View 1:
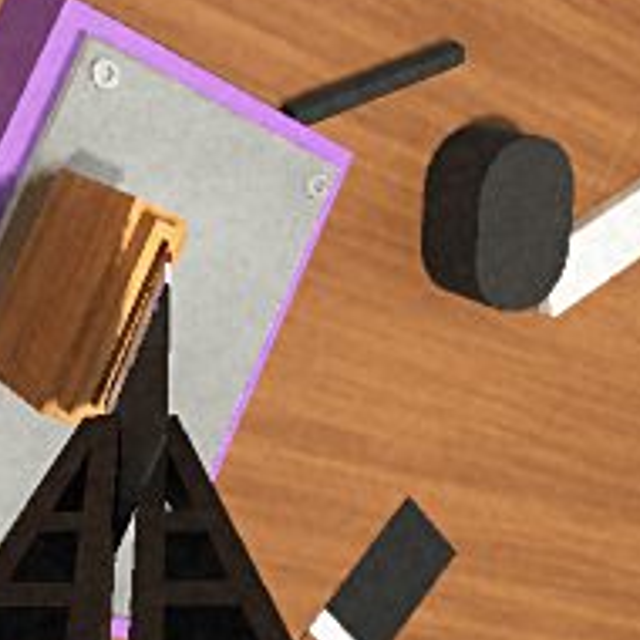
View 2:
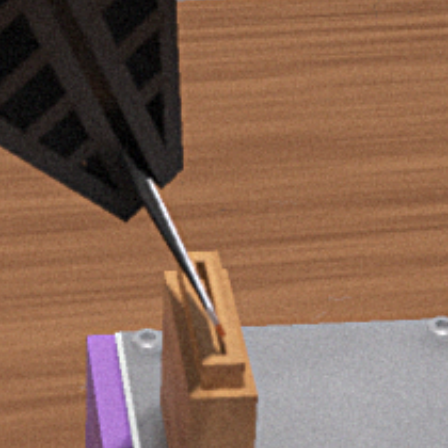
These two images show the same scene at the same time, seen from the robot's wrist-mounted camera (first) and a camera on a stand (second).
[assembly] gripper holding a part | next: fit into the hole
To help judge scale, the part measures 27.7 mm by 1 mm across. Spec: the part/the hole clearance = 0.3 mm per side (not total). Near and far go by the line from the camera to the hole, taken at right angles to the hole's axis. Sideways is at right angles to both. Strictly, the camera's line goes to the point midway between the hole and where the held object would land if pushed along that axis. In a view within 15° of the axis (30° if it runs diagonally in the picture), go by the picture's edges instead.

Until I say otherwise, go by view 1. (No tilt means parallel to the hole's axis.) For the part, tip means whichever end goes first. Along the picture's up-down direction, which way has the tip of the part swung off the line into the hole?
Upward
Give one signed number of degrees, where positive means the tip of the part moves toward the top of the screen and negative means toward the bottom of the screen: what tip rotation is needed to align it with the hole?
-27
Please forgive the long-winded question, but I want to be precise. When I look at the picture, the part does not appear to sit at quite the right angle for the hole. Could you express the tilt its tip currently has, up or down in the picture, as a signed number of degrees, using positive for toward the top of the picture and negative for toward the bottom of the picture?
+27°
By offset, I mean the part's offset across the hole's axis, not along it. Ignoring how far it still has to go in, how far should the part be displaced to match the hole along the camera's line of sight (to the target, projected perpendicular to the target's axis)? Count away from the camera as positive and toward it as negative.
+3 mm
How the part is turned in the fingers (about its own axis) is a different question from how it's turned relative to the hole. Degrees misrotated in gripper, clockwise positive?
+20°
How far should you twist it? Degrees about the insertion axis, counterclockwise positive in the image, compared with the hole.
-11
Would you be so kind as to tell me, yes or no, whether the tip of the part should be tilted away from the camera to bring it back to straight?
No
